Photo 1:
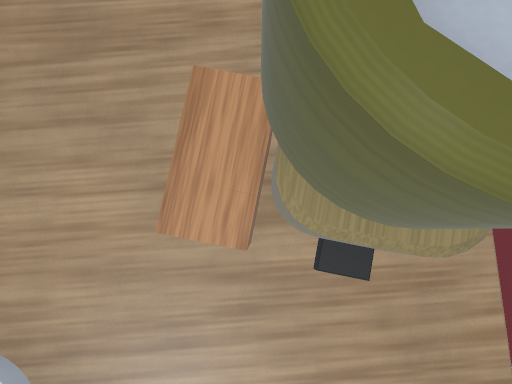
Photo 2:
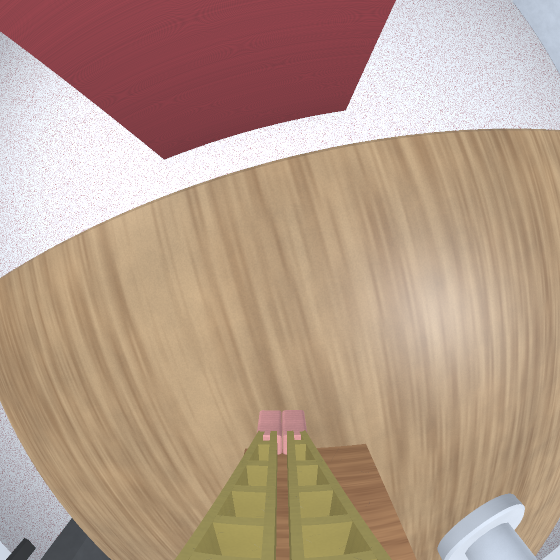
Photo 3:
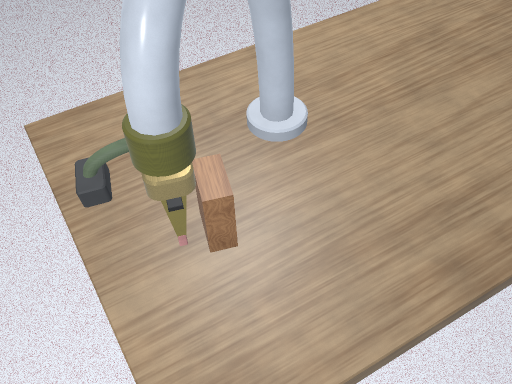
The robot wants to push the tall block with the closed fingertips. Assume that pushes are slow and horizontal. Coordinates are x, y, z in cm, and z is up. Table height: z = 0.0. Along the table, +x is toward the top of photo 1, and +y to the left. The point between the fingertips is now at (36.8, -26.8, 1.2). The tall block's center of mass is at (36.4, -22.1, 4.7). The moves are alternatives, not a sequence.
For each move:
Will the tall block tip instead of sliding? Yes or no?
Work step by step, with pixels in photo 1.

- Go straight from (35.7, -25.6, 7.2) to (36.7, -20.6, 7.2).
Center of mass: (228, 174)
Path: (306, 180) to (190, 158)
The push is 7.2 cm up, and the edge of the base is 1.7 cm past the center of mass.
Tipping takes table friction over about 0.2, and most tables have more.
Answer: Yes

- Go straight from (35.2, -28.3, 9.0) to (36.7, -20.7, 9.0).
Center of mass: (228, 174)
Path: (383, 188) to (185, 149)
The push is 9.0 cm up, and the edge of the base is 1.7 cm past the center of mass.
Tipping takes table friction over about 0.2, and most tables have more.
Answer: Yes

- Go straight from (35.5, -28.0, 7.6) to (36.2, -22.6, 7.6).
Center of mass: (228, 174)
Path: (364, 185) to (235, 169)
The push is 7.6 cm up, and the edge of the base is 1.7 cm past the center of mass.
Tipping takes table friction over about 0.2, and most tables have more.
Answer: Yes
